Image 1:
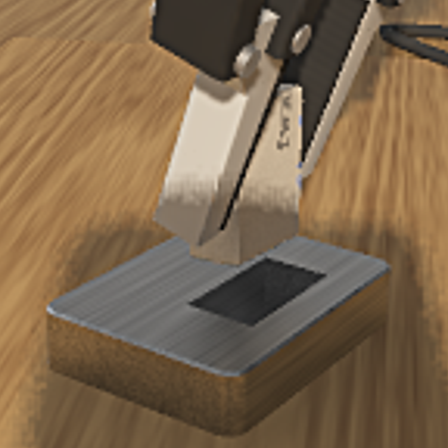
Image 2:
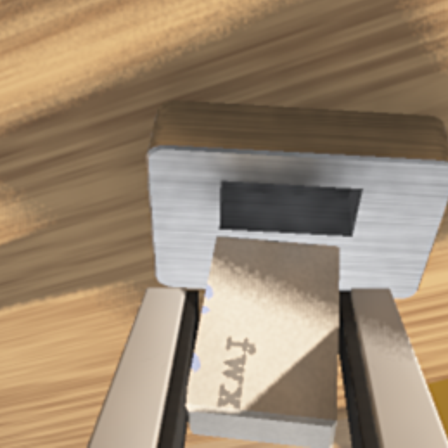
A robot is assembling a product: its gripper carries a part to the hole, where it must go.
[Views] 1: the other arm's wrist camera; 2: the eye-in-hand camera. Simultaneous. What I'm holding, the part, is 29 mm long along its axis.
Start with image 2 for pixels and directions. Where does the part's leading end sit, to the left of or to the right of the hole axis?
Left
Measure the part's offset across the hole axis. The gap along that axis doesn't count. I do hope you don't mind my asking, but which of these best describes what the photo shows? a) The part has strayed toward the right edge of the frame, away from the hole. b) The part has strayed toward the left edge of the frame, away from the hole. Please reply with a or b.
b
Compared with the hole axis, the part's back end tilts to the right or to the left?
Left
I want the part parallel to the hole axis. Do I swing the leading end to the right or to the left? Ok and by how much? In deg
Left, 5 degrees
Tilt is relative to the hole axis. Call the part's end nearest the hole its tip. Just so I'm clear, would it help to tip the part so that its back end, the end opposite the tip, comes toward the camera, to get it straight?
Yes
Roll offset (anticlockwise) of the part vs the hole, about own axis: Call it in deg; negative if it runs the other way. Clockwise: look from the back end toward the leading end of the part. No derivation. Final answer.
3
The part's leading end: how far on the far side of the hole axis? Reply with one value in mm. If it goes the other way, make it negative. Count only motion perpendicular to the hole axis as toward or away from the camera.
4.2
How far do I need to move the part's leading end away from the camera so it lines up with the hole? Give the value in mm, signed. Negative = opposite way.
-4.2
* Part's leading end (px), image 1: (245, 247)
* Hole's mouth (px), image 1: (259, 289)
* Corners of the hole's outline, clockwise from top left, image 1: (186, 304), (265, 256), (328, 275), (252, 326)
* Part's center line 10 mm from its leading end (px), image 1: (246, 195)
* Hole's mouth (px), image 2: (288, 209)
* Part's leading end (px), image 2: (277, 254)
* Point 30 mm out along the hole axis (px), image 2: (289, 373)
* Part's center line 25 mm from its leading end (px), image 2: (262, 401)
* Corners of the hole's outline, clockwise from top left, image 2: (220, 180), (363, 188), (352, 237), (219, 229)
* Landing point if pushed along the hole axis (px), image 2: (278, 224)
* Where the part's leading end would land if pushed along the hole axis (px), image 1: (244, 280)
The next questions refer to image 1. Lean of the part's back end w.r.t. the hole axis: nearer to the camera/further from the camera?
Further
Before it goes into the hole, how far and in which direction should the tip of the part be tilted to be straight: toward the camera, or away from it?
6° away from the camera
